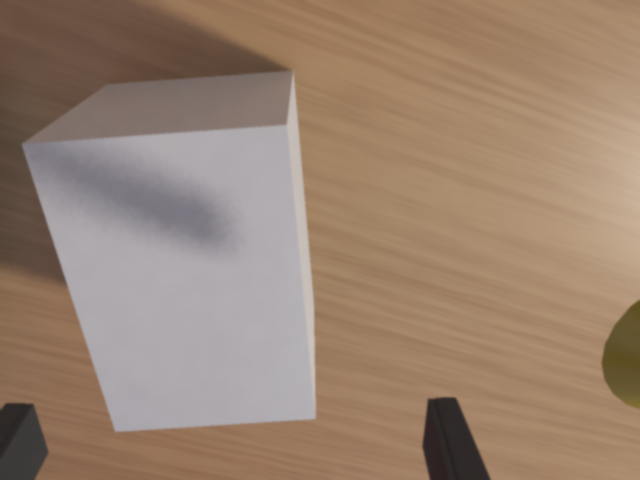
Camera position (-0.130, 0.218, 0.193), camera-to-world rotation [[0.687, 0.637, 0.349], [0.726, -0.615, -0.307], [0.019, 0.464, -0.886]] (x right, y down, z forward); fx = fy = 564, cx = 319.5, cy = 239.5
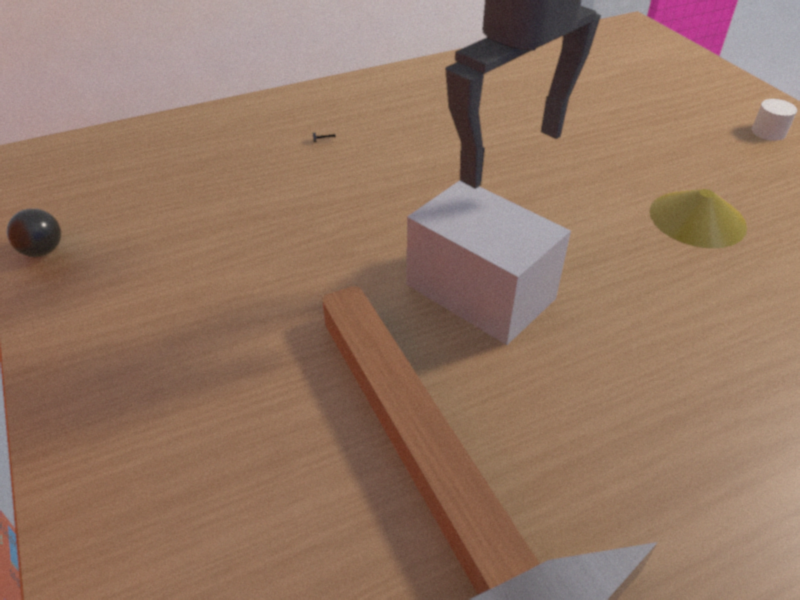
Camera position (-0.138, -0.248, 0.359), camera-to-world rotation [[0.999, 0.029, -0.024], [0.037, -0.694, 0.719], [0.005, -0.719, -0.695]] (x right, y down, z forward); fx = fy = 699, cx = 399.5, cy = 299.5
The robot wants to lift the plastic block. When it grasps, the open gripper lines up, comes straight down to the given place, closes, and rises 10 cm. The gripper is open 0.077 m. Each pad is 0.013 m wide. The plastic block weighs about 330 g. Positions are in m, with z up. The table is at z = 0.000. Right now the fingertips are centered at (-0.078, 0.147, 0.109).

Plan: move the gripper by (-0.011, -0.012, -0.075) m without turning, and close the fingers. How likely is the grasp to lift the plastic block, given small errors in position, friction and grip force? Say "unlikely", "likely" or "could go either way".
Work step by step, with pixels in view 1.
Open fingertips: (89, 251) and (332, 249)
Their height above the table: 0.034 m
Way in: clear.
The fingers overlap it by 0.030 m from their tips.
Width at the pads: 0.063 m
Once gripped, the pads press on it head-on.
Weight: about 330 g
Center of mass: (207, 245), 0.002 m horizontally from the middle of where it's gripped
The pads can hold that.
Answer: likely

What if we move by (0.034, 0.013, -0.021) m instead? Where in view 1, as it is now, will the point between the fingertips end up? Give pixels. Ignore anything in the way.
(380, 407)

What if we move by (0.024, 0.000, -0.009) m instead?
(316, 450)

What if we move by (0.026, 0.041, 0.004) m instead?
(480, 399)

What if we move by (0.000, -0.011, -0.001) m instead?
(198, 450)
